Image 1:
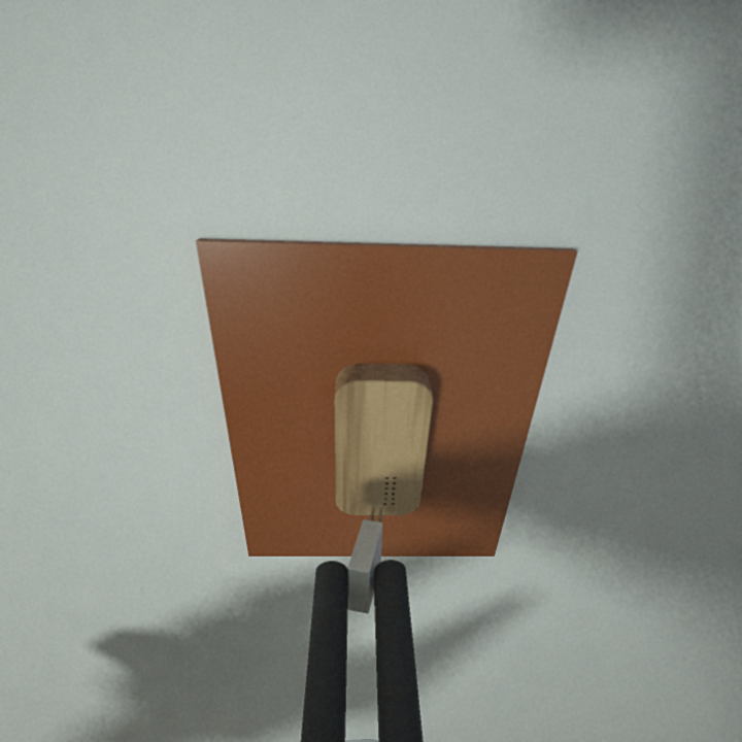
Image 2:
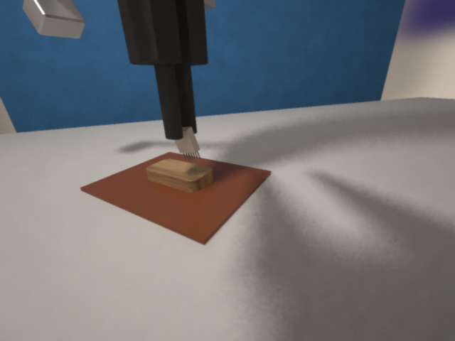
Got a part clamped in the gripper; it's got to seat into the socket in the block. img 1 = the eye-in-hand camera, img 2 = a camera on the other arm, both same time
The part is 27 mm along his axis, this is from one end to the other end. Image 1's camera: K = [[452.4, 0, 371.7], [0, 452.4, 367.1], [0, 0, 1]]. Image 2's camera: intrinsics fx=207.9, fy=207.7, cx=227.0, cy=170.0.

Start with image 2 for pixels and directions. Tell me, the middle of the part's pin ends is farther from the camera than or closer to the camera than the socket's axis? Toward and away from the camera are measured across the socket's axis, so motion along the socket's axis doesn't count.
closer
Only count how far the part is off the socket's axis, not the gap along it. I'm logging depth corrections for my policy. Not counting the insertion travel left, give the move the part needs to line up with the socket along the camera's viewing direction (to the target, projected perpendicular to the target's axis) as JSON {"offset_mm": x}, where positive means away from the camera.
{"offset_mm": 5.4}
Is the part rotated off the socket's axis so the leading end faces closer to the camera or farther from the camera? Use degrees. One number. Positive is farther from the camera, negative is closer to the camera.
5
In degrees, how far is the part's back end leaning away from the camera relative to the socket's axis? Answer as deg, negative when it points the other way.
-5
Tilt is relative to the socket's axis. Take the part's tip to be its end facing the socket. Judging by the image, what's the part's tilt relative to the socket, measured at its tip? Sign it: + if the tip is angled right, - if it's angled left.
15°
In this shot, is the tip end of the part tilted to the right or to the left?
It's tilted to the right.
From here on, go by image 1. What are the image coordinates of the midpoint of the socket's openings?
(389, 491)
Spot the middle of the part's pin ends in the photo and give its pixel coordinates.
(377, 523)
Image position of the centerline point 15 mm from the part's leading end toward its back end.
(367, 558)
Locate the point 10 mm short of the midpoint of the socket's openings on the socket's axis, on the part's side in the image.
(391, 514)
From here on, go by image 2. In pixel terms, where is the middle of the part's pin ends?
(193, 159)
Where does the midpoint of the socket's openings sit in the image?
(196, 170)
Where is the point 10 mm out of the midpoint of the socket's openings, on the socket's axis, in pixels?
(194, 159)
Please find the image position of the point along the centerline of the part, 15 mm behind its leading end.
(186, 143)
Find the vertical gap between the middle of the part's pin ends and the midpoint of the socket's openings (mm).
11.7
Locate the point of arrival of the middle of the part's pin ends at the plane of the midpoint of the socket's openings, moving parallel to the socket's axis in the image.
(194, 172)
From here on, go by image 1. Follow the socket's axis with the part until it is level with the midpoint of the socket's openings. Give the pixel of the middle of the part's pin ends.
(375, 496)
